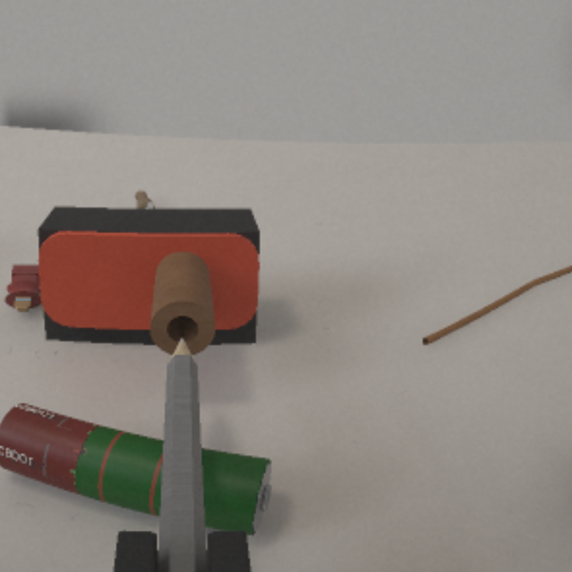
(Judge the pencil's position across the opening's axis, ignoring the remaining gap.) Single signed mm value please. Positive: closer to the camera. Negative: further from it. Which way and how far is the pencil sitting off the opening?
-2.2
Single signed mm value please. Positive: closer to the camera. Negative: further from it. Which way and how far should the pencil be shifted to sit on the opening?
2.2
